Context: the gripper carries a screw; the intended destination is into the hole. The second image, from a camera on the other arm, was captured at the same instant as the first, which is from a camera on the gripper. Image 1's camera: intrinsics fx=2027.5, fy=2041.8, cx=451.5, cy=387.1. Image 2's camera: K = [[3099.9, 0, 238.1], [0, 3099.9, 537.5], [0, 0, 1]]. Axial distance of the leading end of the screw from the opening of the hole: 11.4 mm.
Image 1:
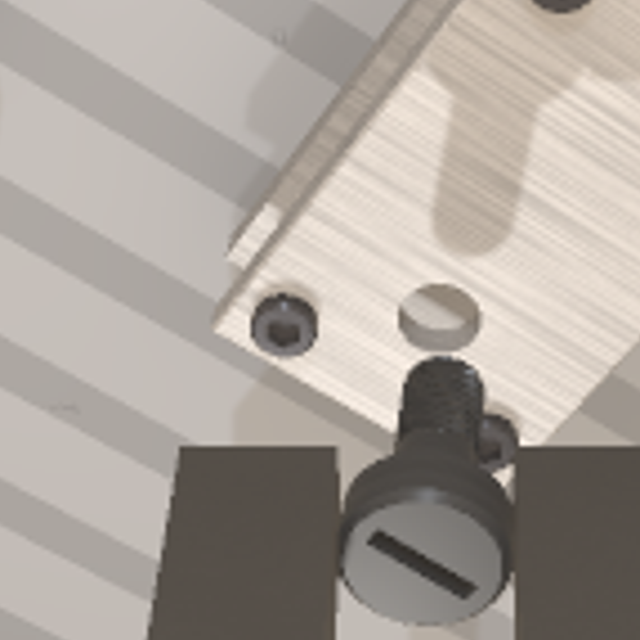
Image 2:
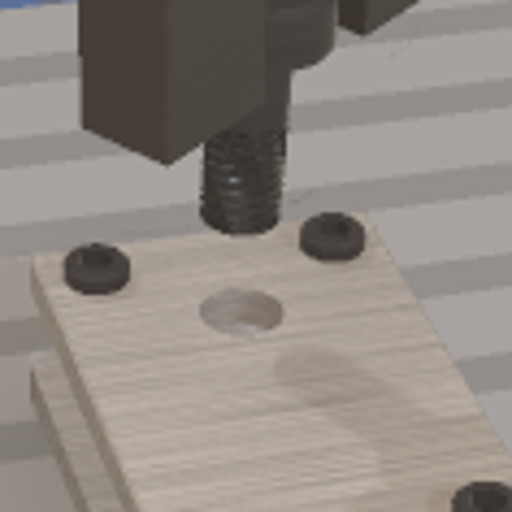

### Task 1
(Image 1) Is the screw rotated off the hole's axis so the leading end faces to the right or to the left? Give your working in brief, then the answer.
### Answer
Leading end at [444, 388]
20 mm back along its center line: [427, 522]
If it were straight, that would be at [436, 524]
The difference has a component of 9.1 px to the left
At about 11.48 px/mm, that's 9.1 / 11.48 = 0.8 mm
Its back end leans asin(0.8 / 20) = 2° that way, so its leading end points to the right
So: Right
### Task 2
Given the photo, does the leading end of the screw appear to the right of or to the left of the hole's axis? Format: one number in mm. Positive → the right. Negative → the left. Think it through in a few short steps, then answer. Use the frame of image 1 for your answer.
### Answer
Leading end at [444, 388], hole at [439, 319]
Gap along the axis ≈ 11.4 mm
Pushed straight in, it lands at [448, 320]
Its miss has a component of 8.4 px to the right
Scale that way ≈ 10.04 px/mm
Offset = 8.4 / 10.04 = 0.8 mm
So: 0.8
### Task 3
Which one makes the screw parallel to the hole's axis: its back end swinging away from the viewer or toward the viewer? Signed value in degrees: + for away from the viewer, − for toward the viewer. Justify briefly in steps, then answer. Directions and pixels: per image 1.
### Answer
If it were straight, the screw would be seen about 36° from end-on
It's seen about 36° from end-on
Its back end leans 36 - 36 = 0°
So: 0
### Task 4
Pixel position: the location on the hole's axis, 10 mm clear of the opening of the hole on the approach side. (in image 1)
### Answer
[436, 378]
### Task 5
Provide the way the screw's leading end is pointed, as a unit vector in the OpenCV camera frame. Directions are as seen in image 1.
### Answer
[0.07, -0.58, 0.81]
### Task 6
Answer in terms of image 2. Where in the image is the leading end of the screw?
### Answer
[239, 216]
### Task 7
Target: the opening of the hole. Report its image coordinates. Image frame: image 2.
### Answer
[241, 311]
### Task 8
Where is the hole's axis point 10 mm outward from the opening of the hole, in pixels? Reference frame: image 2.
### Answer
[245, 226]
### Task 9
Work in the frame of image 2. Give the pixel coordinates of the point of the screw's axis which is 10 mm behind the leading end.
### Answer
[246, 125]
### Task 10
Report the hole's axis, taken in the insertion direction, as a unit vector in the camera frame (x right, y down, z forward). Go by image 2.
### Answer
[-0.03, 0.78, 0.62]
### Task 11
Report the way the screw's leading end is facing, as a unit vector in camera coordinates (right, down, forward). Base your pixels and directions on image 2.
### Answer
[-0.06, 0.80, 0.60]
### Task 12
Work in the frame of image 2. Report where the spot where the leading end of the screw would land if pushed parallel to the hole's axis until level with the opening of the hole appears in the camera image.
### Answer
[235, 315]
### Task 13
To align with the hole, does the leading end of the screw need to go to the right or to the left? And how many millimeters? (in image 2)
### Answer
Right, 0.6 mm
